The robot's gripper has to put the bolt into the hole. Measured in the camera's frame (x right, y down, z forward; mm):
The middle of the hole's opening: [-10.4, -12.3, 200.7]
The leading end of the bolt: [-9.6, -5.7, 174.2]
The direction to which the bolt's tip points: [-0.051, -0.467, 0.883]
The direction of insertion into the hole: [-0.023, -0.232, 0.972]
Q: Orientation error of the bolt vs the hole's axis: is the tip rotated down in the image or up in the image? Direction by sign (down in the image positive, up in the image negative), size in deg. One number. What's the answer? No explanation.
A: -14.4

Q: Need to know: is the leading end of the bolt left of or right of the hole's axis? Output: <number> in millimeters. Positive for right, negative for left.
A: 0

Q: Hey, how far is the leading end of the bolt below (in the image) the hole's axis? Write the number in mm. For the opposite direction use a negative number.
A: 0

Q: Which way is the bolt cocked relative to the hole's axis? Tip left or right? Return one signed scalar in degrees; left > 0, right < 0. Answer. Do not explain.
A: 1.6
